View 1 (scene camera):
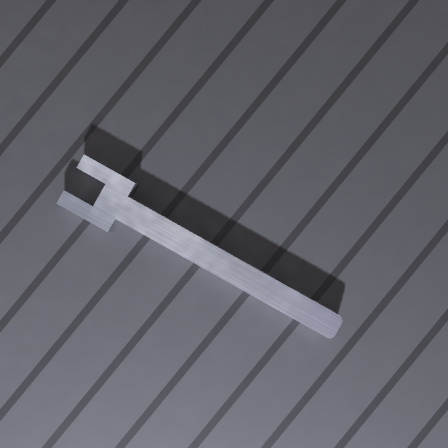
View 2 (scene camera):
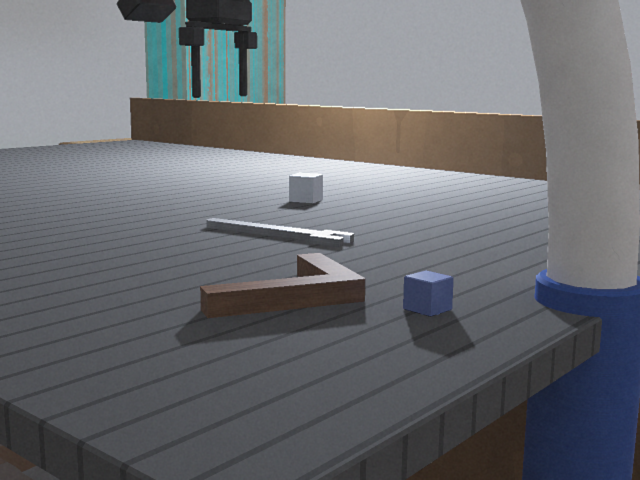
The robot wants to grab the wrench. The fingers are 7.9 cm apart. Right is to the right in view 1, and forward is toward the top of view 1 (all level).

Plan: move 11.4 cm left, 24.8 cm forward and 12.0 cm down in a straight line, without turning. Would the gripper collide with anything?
No
